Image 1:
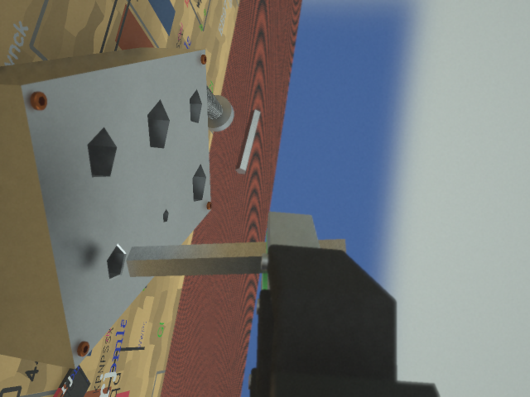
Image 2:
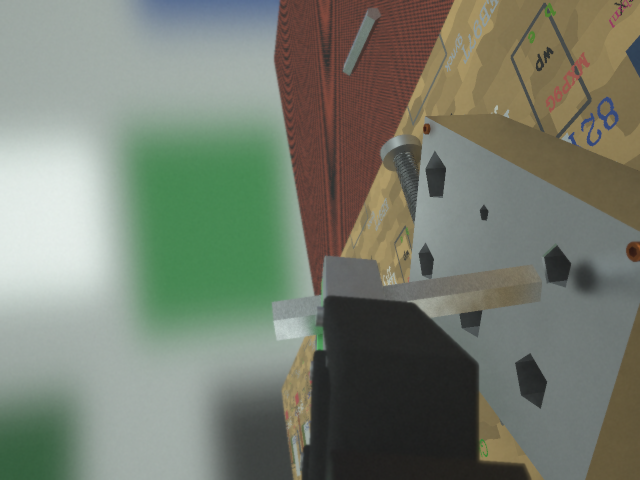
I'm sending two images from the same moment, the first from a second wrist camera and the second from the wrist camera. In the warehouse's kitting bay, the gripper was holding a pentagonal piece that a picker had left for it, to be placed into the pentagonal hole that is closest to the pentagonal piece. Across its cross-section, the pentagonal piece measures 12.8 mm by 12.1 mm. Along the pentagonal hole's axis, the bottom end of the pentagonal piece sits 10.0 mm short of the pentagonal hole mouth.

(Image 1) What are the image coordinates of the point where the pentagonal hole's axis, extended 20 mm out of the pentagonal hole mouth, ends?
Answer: (158, 268)

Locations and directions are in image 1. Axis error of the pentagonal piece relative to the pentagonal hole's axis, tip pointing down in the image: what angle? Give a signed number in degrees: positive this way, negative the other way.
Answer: 9

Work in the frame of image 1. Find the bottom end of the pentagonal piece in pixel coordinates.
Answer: (133, 262)

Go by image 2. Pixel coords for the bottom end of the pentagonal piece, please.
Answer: (533, 283)

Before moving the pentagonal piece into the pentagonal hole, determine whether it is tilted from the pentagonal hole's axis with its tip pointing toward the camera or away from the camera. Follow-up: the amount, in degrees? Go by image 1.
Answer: Toward, 2°

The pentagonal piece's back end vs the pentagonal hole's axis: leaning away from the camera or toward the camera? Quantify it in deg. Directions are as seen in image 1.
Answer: Away, 2°

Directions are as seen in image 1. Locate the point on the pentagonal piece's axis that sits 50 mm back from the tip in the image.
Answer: (248, 258)

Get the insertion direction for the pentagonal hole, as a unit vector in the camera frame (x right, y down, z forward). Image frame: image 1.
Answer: [-0.97, -0.10, 0.20]

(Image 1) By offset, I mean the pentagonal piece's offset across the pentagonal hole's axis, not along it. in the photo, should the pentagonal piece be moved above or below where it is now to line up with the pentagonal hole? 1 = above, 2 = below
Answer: 2

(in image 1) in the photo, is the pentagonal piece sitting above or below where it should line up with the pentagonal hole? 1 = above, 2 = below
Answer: 1

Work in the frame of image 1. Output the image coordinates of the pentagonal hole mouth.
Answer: (116, 262)

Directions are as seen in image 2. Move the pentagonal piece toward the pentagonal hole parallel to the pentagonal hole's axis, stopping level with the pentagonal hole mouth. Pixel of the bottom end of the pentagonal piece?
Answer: (559, 280)

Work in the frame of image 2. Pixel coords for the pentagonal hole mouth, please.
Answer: (555, 267)

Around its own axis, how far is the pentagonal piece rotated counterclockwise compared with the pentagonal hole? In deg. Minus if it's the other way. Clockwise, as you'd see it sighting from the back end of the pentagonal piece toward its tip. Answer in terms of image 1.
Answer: 0

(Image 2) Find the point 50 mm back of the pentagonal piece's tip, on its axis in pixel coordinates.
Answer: (391, 304)

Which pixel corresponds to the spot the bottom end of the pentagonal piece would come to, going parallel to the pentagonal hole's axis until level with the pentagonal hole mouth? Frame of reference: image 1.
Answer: (111, 259)

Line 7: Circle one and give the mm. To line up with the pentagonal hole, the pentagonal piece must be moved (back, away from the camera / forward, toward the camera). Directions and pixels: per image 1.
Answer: Back, away from the camera, 4.6 mm

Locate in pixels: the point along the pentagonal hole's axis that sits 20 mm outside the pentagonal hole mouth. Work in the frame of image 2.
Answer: (504, 272)
